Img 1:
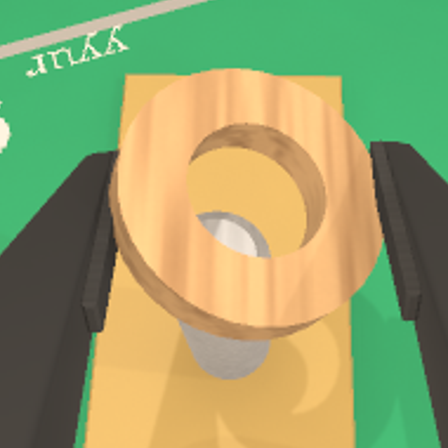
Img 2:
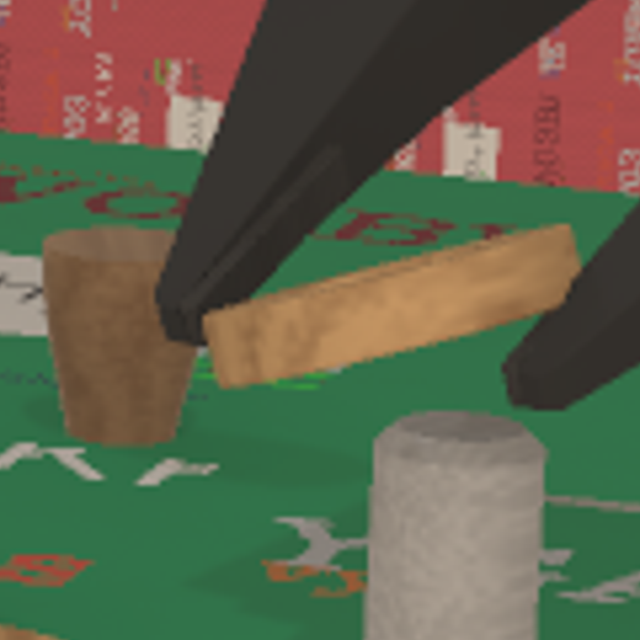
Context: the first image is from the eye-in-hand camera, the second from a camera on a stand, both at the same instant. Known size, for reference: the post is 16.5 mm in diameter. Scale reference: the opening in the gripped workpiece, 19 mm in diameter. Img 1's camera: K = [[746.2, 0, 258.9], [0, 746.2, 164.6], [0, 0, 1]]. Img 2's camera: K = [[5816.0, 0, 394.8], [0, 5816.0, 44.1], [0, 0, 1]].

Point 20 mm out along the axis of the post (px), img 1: (203, 204)
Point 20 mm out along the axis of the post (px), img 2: (472, 221)
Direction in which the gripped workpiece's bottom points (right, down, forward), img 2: [0.24, 0.97, 0.00]
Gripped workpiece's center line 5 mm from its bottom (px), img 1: (253, 194)

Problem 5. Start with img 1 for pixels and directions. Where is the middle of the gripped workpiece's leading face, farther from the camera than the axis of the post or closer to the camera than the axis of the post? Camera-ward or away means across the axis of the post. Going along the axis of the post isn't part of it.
Farther

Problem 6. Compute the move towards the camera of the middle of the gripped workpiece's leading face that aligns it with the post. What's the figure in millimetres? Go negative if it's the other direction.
4
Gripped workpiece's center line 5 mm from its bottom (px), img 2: (390, 290)
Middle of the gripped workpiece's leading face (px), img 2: (403, 341)

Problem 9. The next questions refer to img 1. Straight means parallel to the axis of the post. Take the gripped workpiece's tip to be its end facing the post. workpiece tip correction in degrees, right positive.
19

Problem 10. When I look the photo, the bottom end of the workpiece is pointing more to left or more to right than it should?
left
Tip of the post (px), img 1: (214, 258)
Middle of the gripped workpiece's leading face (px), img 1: (242, 208)
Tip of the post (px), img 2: (461, 426)
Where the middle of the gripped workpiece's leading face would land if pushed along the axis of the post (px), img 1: (243, 230)
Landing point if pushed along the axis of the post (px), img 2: (399, 426)
